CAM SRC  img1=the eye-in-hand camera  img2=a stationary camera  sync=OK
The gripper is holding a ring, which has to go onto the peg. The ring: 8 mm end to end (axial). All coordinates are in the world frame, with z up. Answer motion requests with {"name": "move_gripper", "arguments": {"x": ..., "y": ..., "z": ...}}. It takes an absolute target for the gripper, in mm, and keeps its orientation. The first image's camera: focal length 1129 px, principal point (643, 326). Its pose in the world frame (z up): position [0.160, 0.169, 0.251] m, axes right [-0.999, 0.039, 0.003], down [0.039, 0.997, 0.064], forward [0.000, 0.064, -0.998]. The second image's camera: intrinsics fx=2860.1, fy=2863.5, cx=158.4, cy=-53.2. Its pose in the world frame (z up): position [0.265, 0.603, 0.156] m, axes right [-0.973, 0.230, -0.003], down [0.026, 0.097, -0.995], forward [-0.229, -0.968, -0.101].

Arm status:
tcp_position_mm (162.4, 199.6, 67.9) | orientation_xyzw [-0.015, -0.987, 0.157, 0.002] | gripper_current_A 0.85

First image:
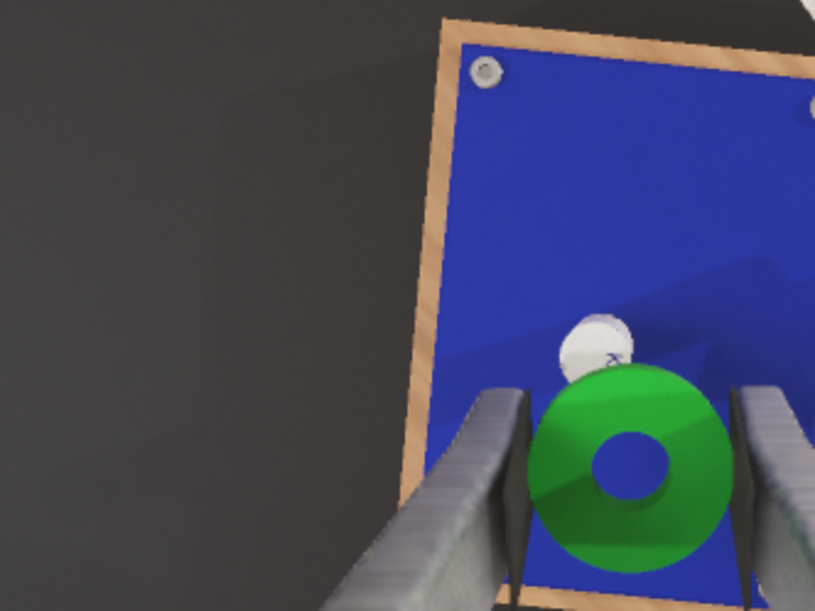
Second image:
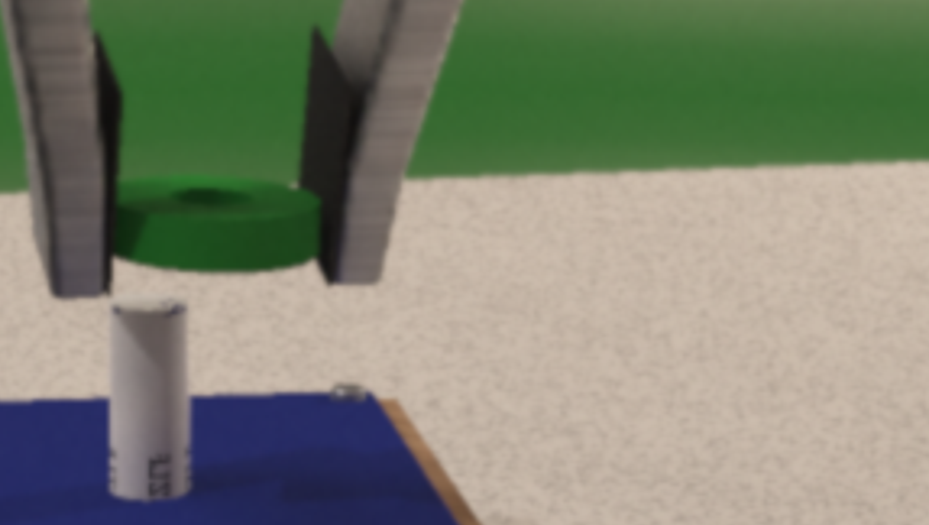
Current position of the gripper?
(162.4, 199.6, 67.9)
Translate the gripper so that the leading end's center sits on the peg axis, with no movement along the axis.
{"name": "move_gripper", "arguments": {"x": 167.8, "y": 183.5, "z": 67.9}}
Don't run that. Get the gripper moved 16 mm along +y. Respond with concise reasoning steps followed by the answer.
Now at (162.4, 199.6, 67.9)
Move by (0.0, 16.0, 0.0)
x: 162.4 + 0.0 = 162.4
y: 199.6 + 16.0 = 215.6
z: 67.9 + 0.0 = 67.9
Answer: {"name": "move_gripper", "arguments": {"x": 162.4, "y": 215.6, "z": 67.9}}
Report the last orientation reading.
[-0.015, -0.987, 0.157, 0.002]
